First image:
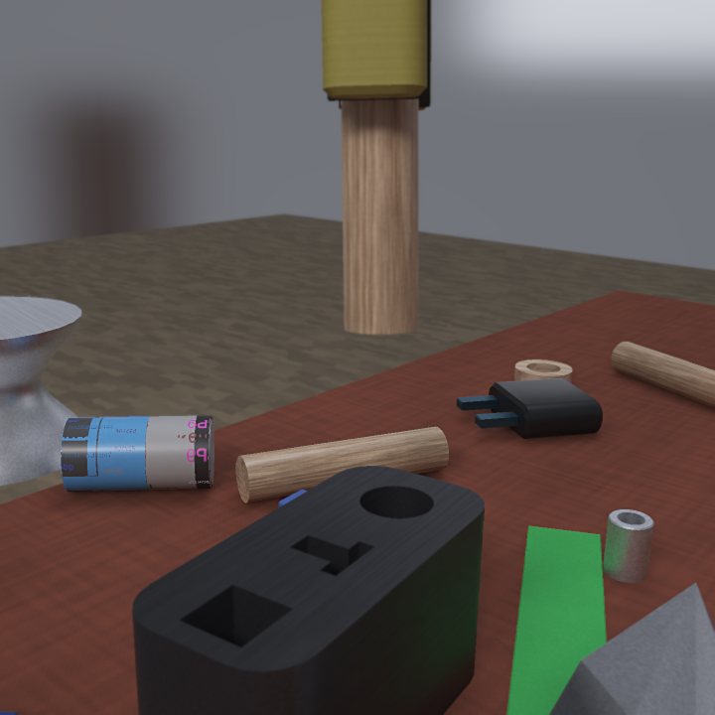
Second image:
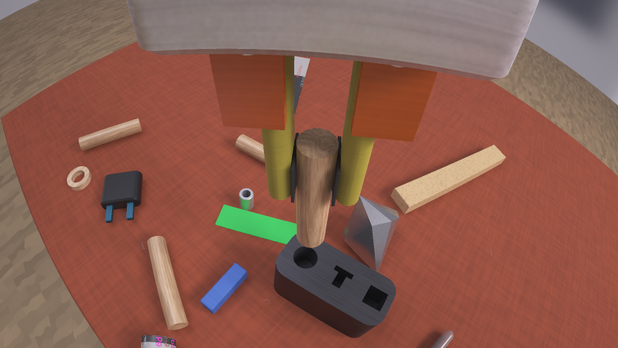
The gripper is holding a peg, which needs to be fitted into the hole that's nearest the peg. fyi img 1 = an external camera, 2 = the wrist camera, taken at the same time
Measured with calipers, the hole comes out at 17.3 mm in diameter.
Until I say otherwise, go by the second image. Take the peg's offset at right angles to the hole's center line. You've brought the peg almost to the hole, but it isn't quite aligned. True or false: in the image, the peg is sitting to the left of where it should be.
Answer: True
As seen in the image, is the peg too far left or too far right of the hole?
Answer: Too far left
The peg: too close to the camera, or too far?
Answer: Too close
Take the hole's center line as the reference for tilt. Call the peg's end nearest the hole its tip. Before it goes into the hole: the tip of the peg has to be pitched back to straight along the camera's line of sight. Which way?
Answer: Toward the lens
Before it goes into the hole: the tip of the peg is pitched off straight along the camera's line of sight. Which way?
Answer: Away from the lens
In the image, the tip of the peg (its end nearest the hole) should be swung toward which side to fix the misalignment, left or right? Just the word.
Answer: left
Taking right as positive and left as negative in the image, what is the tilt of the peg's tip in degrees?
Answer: 5°
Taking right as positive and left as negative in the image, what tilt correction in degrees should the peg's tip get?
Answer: -5°
